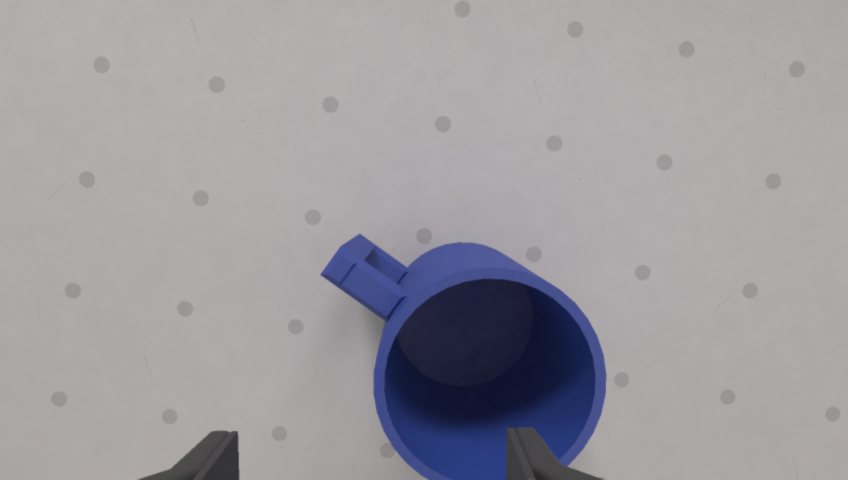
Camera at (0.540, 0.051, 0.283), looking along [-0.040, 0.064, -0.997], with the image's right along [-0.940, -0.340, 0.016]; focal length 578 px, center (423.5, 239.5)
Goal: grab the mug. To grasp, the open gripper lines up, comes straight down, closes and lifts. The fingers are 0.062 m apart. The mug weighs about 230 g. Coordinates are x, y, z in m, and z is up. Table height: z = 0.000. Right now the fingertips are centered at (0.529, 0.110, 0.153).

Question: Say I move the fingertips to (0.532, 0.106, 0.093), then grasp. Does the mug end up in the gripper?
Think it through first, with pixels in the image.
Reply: Open fingertips: (288, 361) and (474, 359)
Their height above the table: 0.093 m
Way in: clear.
The fingers overlap it by 0.010 m from their tips.
Width at the pads: 0.004 m
Once gripped, the pads press on it about 10° from head-on.
Weight: about 230 g
Center of mass: (459, 330), 0.030 m horizontally from the middle of where it's gripped
The pads can hold that.
Answer: Yes

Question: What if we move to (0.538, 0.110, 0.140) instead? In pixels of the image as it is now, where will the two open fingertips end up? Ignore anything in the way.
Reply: (221, 423) and (467, 420)

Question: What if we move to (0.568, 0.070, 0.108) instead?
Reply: (205, 225) and (410, 223)

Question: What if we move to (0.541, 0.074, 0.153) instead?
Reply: (242, 291) and (515, 289)

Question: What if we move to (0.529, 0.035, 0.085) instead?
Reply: (370, 164) and (552, 163)

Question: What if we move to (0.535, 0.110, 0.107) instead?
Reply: (265, 384) and (465, 382)

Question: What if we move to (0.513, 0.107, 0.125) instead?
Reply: (329, 418) and (548, 416)
